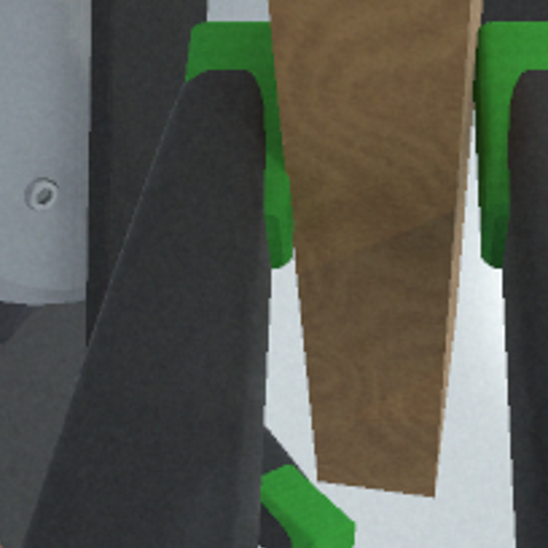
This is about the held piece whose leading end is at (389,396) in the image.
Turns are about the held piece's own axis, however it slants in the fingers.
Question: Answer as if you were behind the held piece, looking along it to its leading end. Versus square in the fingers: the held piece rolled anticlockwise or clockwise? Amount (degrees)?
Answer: 8° clockwise

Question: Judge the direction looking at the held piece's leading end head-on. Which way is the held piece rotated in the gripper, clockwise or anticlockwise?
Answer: Anticlockwise

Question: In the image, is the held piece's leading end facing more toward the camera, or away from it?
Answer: Away

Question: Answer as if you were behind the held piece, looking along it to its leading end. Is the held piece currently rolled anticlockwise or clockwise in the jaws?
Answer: Clockwise

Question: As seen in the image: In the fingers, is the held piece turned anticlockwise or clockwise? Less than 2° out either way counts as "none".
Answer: Clockwise
